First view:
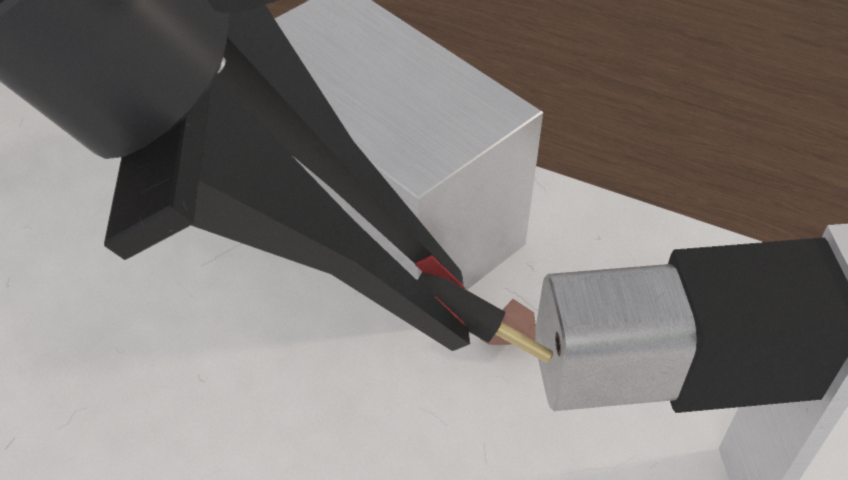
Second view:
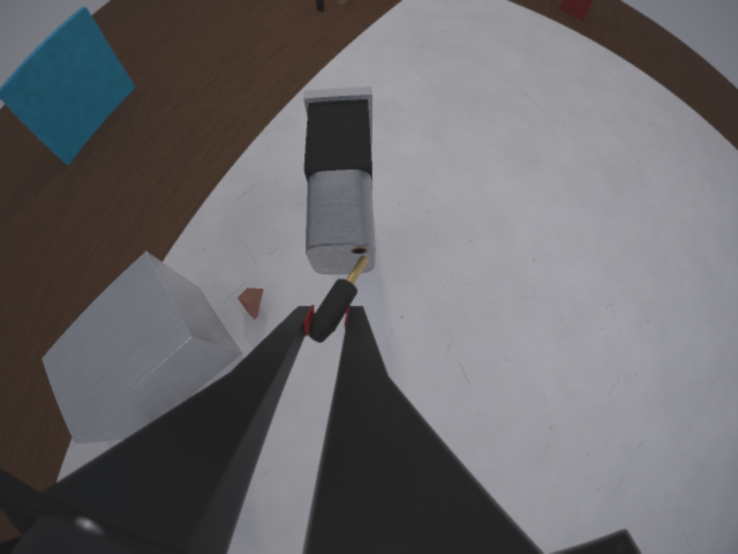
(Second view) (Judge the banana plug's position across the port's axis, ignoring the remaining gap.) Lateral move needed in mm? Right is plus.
-2 mm
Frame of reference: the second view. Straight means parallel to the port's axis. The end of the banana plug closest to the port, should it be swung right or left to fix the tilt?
It should be swung left.
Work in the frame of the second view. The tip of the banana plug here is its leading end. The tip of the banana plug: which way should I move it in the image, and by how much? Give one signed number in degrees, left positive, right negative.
27°
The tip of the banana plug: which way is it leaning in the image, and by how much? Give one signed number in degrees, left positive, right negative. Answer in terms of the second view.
-27°
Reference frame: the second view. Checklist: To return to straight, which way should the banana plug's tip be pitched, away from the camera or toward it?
The tip should be pitched 21° toward the camera.
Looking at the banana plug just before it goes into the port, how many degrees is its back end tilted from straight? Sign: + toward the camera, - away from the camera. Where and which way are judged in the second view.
+21°
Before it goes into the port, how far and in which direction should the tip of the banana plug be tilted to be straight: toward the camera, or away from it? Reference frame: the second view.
21° toward the camera
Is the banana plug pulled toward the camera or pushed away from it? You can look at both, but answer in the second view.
pushed
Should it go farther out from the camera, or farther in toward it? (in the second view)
Farther in toward the camera, 3 mm.
